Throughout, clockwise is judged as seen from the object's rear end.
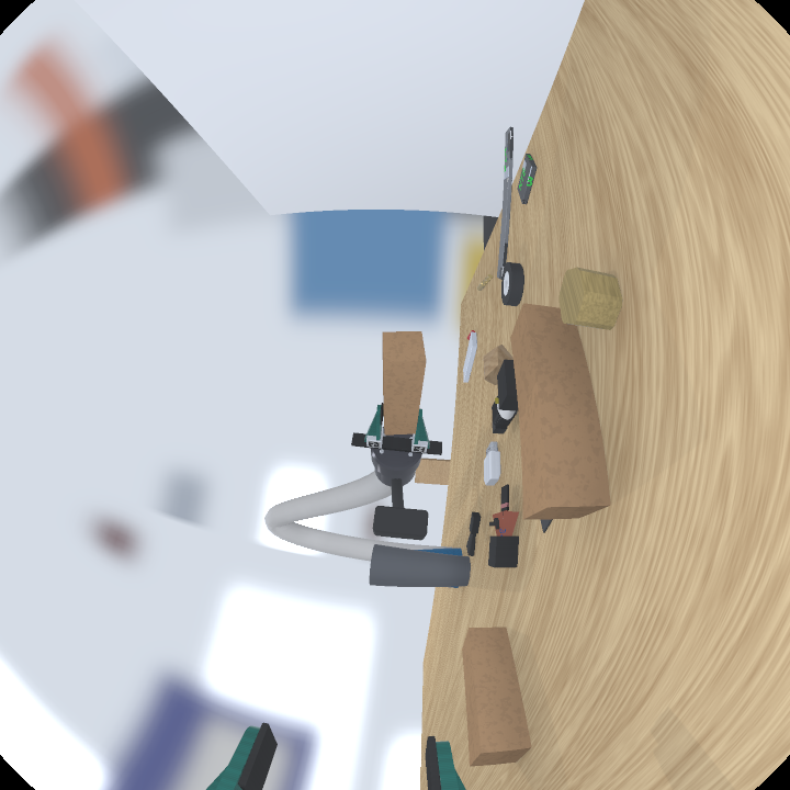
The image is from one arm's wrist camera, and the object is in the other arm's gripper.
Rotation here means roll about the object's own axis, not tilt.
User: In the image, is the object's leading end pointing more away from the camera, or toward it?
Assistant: Toward

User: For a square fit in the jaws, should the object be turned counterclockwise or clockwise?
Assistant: Counterclockwise

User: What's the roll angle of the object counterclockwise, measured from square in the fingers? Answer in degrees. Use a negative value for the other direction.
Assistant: -9
